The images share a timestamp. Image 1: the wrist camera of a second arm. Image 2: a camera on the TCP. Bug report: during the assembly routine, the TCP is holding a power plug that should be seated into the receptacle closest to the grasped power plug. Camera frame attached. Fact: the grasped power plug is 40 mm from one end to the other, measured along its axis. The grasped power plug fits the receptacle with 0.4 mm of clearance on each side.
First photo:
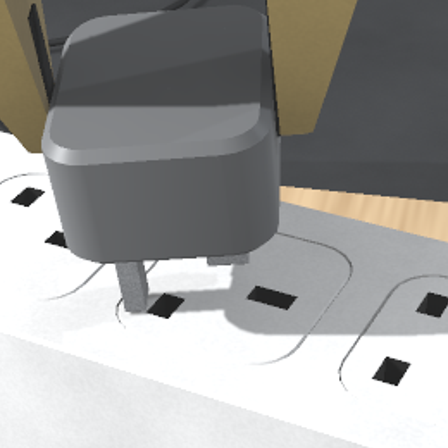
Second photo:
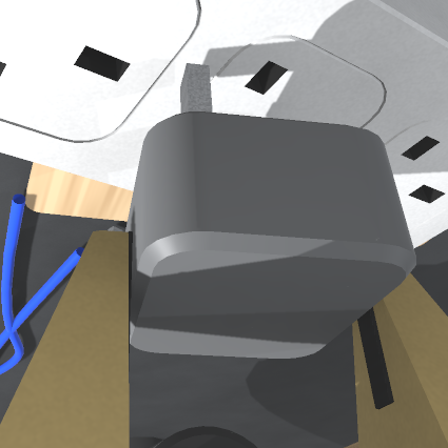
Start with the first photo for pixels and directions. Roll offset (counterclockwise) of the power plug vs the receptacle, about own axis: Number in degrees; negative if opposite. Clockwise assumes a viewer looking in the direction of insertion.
24
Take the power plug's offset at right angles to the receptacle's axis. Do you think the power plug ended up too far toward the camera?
No
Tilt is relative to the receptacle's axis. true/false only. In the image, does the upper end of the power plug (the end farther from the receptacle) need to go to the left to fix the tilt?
false
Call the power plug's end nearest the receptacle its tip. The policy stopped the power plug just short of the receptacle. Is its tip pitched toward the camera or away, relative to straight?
Its tip is pitched away from the camera.
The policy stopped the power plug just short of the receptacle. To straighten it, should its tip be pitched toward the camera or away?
Its tip should be pitched toward the camera.
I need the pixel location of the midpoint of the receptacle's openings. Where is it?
x=236, y=287
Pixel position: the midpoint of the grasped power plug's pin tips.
x=190, y=262
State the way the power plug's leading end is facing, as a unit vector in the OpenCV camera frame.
[0.11, 0.62, 0.77]
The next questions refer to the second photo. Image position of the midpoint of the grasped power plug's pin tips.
x=231, y=119
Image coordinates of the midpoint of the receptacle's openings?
x=266, y=129
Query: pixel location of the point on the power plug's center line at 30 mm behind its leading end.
x=244, y=259
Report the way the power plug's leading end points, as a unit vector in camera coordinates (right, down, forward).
[0.01, -0.82, 0.57]
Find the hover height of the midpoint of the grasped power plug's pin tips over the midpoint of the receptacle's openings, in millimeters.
2.2 mm
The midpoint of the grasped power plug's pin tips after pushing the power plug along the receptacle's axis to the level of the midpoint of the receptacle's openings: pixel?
x=229, y=111
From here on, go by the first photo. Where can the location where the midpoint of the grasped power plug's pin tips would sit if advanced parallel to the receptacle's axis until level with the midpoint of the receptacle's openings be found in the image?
x=190, y=272
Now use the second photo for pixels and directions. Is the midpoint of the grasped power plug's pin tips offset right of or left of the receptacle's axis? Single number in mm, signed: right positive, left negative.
-6.1
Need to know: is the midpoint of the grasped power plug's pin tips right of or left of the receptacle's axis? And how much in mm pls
left, 6.1 mm
